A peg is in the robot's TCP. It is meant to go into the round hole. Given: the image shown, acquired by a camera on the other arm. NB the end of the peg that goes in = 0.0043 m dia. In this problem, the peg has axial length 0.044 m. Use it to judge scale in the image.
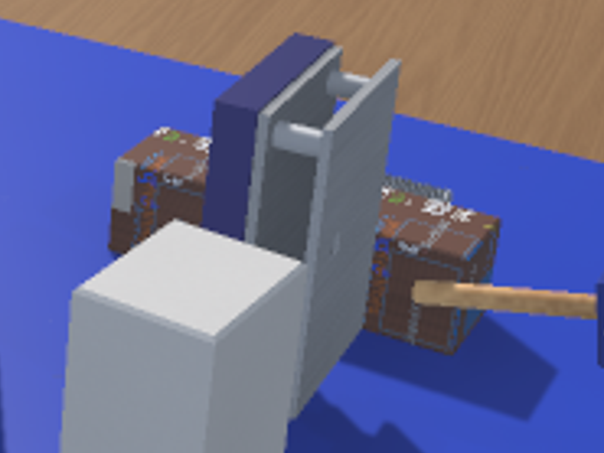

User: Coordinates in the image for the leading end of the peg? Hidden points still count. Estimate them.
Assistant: (416, 291)
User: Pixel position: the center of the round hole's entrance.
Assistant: (335, 244)
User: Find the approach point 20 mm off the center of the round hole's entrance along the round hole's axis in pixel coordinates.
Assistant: (439, 272)
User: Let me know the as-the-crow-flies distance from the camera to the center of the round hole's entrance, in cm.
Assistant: 34.6 cm
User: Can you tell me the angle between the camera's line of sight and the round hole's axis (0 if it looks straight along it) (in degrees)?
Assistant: 76
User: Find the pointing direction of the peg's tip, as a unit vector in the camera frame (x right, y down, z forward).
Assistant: [-0.87, -0.03, 0.49]
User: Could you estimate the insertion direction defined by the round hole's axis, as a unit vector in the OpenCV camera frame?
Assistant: [-0.88, -0.22, 0.41]
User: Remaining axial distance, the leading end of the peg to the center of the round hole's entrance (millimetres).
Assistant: 17.0 mm
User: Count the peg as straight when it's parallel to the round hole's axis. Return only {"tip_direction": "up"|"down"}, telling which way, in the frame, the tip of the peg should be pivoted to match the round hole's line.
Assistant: {"tip_direction": "up"}
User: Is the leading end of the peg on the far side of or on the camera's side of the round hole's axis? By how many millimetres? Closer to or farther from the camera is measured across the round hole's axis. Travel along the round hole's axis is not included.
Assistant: Can't tell exactly from this view: probably between 11.0 mm to the camera's side and 1.0 mm to the far side. A closer look or another angle would help.
